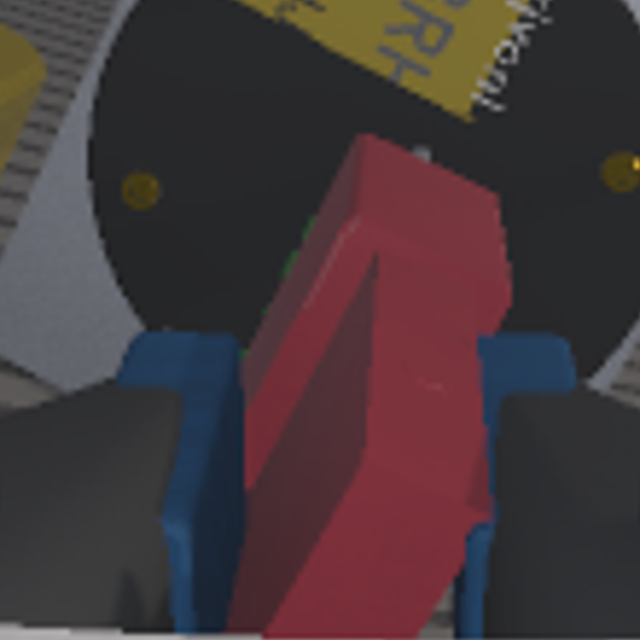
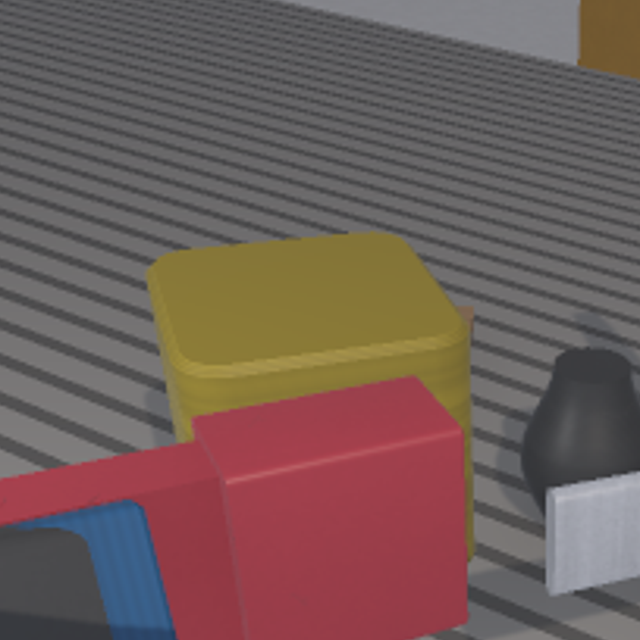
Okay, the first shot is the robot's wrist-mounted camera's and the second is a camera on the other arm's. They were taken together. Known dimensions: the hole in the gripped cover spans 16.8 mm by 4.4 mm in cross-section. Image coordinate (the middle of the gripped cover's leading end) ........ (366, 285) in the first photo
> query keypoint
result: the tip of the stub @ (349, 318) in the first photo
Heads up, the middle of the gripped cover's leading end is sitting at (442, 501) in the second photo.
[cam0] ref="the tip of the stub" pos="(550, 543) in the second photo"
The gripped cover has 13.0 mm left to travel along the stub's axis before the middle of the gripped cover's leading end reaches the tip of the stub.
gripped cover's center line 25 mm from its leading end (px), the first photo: (356, 399)
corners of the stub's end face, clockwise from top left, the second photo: (546, 485), (556, 499), (553, 599), (544, 585)
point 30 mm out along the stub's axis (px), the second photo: (300, 595)
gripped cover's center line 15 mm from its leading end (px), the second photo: (312, 532)
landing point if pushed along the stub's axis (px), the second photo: (549, 481)
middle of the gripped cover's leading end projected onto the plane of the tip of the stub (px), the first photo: (382, 244)

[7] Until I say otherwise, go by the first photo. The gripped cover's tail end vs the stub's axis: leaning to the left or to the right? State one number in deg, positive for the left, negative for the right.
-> -5.9

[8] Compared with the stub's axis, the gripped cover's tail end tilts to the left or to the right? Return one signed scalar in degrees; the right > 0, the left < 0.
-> 5.9

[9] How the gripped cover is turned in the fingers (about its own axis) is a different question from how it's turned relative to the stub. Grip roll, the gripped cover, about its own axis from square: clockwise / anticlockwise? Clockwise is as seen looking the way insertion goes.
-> clockwise

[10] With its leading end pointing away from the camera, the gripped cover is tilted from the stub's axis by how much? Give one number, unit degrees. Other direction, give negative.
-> -0.1

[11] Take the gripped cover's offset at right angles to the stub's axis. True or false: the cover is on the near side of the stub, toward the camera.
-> True

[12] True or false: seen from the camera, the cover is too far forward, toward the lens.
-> True

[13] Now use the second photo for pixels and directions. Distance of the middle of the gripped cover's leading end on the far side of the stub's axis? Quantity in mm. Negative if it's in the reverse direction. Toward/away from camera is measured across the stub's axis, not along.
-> -4.6

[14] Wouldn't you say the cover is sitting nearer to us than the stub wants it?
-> Yes
